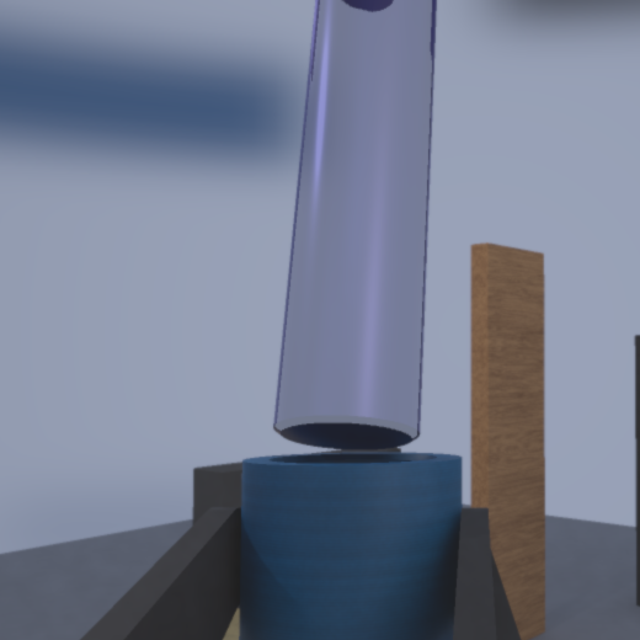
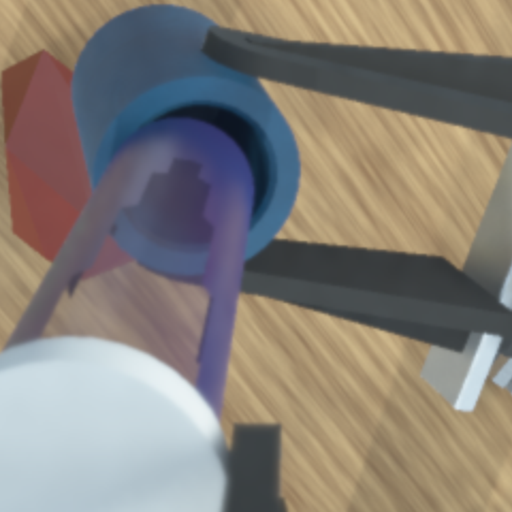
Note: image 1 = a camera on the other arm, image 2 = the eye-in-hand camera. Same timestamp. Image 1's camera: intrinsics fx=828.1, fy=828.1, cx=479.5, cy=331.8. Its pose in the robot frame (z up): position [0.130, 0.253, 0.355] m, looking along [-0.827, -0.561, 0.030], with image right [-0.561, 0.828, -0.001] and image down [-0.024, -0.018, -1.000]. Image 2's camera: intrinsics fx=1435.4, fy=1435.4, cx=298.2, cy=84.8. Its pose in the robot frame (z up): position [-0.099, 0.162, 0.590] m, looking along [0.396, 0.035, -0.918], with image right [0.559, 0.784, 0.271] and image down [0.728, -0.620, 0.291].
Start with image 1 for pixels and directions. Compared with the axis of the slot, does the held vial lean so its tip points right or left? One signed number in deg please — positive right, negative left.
-3
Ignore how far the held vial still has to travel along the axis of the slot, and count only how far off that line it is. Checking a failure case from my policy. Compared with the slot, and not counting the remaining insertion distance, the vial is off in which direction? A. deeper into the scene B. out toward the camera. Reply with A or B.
A
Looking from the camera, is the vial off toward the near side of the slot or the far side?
Far side
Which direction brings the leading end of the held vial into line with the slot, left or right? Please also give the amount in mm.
Right, 1.4 mm
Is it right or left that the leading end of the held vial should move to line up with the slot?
Right
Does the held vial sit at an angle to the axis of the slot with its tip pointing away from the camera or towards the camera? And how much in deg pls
Towards, 14°
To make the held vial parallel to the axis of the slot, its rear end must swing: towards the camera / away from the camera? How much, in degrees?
Towards, 14°
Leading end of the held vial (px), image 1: [347, 437]
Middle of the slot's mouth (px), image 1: [354, 458]
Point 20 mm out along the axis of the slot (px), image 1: [355, 352]
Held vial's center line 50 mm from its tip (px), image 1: [362, 206]
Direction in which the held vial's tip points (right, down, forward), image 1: [-0.01, 0.94, -0.33]
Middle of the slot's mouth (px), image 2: [198, 177]
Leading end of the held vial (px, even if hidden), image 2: [180, 188]
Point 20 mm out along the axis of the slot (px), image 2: [214, 215]
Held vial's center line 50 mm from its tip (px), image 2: [151, 271]
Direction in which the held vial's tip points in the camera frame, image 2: [0.01, -0.19, 0.98]
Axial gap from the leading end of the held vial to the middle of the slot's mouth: 3.8 mm
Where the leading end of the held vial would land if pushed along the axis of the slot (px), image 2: [177, 182]
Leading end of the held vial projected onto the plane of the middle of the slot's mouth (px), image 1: [346, 456]
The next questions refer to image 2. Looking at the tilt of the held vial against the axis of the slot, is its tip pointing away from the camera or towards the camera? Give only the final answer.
Away
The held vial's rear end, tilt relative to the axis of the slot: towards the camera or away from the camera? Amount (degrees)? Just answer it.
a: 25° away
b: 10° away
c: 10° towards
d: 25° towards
c
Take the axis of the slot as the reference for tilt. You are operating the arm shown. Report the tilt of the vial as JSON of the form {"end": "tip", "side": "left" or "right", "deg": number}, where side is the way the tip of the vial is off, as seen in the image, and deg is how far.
{"end": "tip", "side": "right", "deg": 10}
